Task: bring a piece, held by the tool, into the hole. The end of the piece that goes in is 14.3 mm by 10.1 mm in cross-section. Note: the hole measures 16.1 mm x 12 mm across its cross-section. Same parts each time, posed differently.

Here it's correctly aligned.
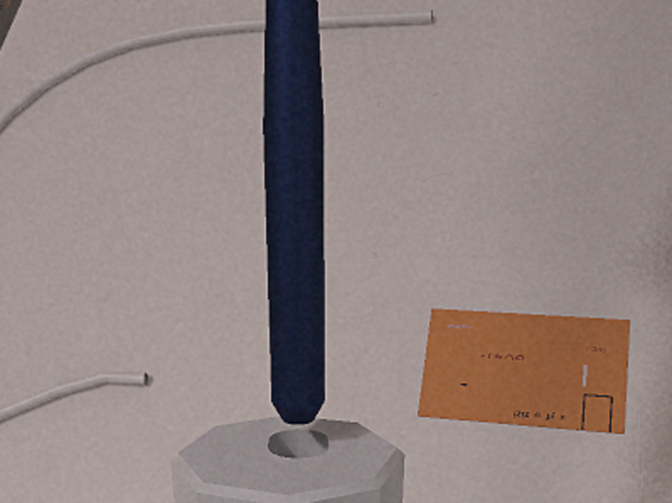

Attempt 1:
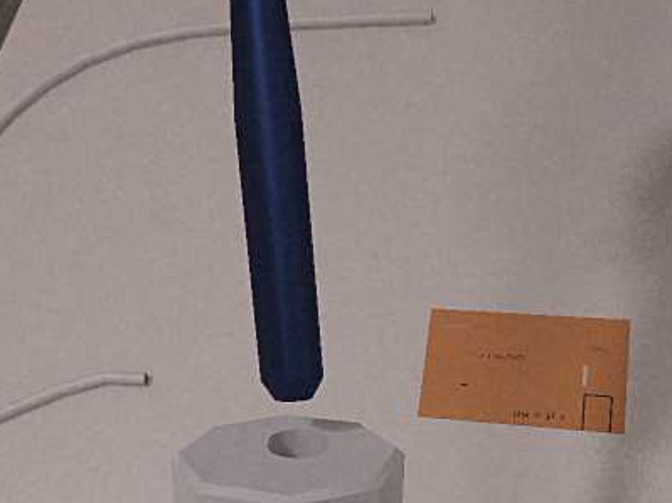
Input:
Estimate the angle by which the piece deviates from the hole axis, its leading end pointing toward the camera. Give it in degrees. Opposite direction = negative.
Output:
11

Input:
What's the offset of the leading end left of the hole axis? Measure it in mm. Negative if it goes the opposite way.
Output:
1

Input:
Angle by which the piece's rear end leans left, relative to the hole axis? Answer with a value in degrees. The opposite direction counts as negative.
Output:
4

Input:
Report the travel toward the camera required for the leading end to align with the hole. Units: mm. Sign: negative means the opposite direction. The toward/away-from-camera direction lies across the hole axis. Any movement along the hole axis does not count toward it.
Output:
2

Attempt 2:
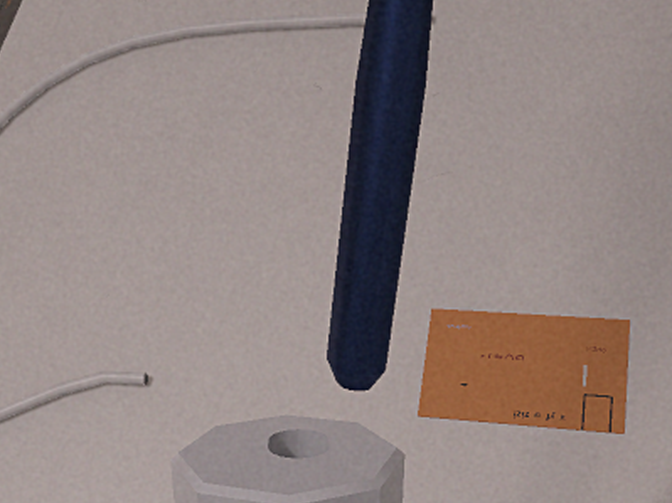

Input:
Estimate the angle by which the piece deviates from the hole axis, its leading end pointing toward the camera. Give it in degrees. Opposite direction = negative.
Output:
-1

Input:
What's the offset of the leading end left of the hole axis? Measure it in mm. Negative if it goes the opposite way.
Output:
-11

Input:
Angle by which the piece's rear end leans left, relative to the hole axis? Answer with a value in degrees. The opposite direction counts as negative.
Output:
-6

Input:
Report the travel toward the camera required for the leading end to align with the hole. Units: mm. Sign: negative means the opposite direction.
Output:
1

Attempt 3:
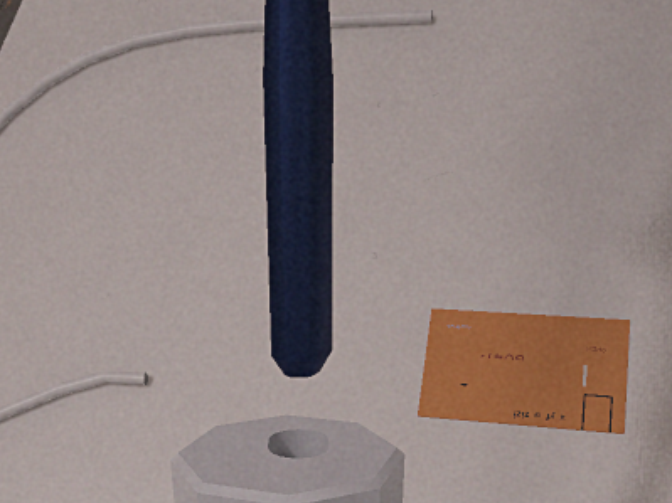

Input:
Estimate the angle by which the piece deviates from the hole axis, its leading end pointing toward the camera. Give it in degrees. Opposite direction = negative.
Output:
0

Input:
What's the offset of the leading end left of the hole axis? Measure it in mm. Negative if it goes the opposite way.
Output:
-1

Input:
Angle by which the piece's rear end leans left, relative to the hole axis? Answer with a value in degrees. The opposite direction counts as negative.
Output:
0

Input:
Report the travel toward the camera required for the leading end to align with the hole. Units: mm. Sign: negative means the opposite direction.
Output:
5

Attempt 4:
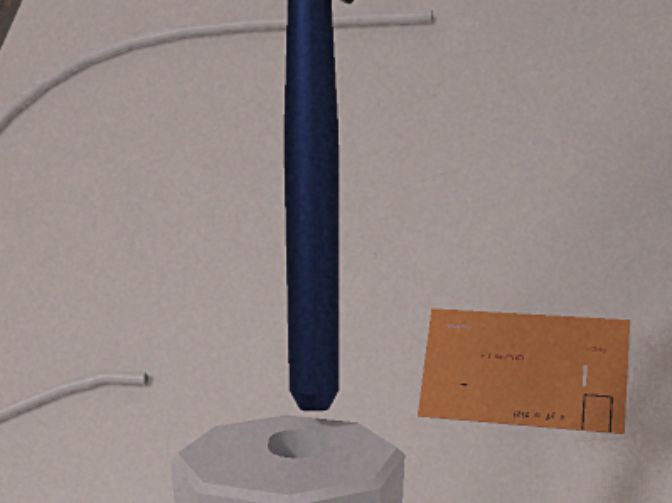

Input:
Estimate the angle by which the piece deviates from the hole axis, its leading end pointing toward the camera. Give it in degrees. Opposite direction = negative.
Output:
8

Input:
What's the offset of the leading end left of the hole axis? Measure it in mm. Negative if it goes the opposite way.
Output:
-3

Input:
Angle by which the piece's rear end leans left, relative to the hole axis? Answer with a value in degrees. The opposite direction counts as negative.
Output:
0

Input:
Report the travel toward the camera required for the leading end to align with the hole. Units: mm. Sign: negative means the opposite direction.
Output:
9

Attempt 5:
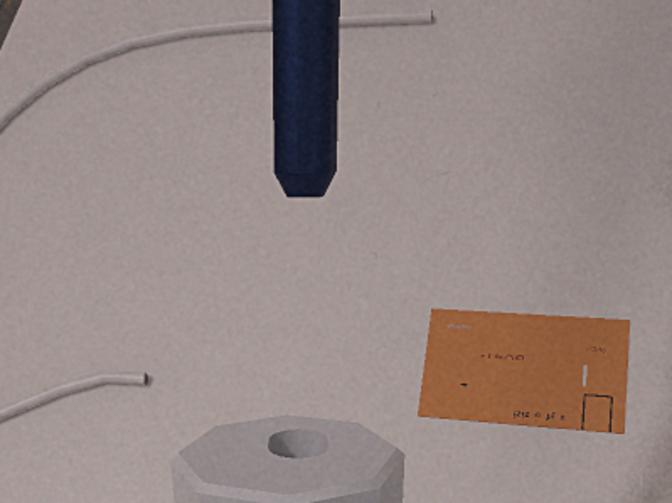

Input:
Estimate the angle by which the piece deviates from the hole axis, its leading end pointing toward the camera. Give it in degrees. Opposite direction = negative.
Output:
0

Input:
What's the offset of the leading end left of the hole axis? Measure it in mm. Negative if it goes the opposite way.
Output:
-2

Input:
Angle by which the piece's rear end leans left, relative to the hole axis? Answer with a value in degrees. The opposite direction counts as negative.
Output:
-1

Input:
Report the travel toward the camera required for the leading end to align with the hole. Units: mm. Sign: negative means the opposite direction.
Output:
3

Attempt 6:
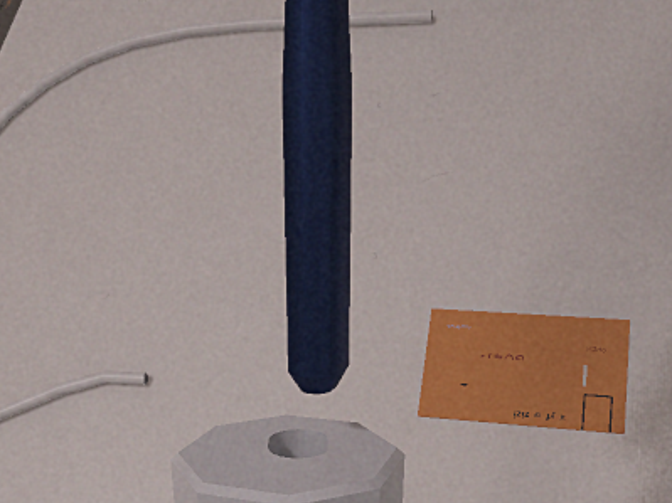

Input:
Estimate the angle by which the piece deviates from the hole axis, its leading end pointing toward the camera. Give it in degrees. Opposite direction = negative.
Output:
0

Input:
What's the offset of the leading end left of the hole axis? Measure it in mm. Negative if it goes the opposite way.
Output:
-4

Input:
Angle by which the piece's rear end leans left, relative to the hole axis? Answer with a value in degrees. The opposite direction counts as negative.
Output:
0

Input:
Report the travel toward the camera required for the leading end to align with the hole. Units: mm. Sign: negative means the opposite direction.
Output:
1

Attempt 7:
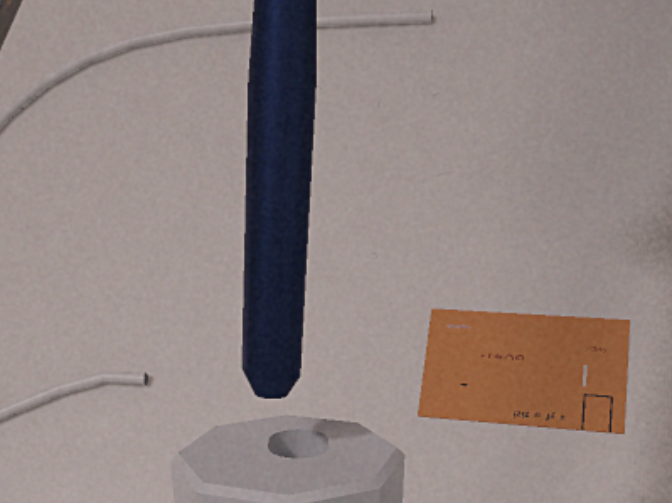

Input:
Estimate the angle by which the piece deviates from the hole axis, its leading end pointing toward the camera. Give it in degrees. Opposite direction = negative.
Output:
0

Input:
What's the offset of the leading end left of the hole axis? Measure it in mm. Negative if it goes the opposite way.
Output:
5

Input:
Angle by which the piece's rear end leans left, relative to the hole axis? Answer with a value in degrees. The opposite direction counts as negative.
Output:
-4

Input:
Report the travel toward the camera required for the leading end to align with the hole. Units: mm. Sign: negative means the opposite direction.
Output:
-5
